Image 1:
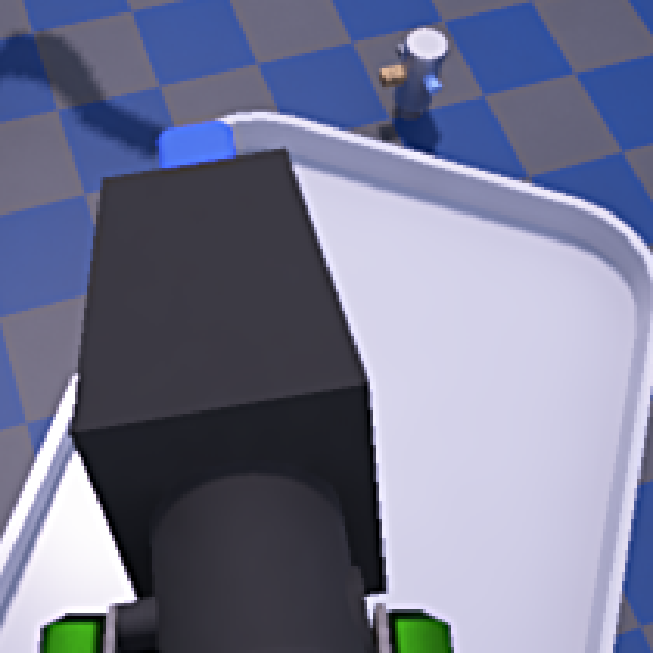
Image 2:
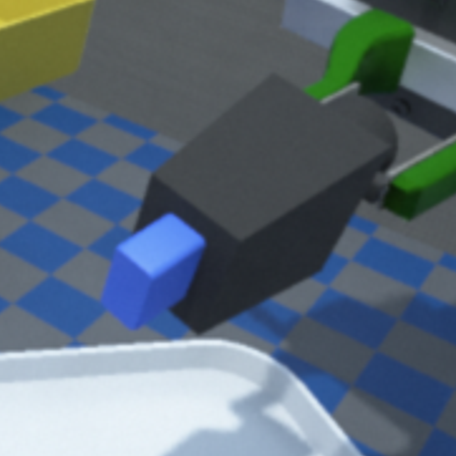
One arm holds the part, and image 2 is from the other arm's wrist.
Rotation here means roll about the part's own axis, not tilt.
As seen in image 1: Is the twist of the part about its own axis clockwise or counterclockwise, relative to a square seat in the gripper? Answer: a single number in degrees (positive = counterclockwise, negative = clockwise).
9
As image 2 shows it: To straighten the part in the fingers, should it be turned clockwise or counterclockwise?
counterclockwise
